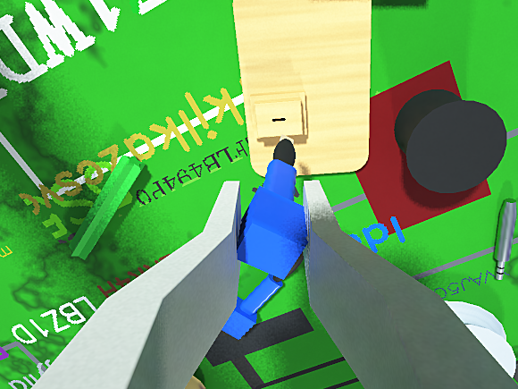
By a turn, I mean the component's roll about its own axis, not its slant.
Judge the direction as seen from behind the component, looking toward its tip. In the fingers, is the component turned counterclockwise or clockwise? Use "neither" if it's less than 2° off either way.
Clockwise
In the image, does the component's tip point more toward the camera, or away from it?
Away
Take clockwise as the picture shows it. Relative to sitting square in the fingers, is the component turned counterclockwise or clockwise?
Clockwise
